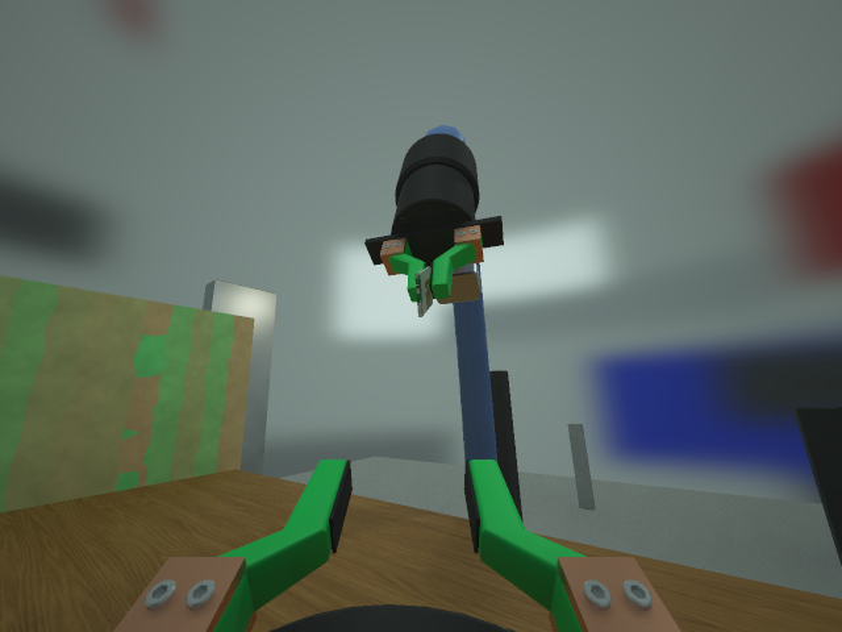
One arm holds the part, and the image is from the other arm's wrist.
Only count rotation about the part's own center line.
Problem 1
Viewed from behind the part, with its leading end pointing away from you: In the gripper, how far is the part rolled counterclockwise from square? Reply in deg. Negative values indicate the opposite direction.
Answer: +5
